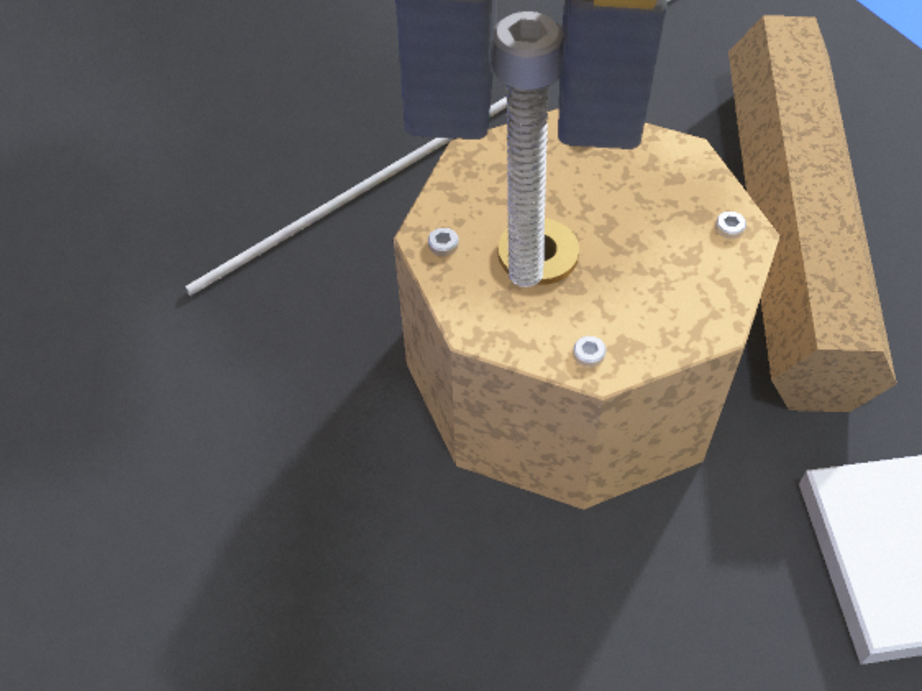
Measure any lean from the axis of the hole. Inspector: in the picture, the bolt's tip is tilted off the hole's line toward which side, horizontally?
Right
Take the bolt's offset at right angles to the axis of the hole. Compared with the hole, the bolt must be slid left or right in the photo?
Right
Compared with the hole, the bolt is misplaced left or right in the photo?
Left
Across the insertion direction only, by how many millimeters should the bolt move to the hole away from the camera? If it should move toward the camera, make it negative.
+12 mm
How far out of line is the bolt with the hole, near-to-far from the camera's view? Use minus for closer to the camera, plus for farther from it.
-12 mm
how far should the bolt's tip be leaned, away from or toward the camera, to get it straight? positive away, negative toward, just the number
+2°
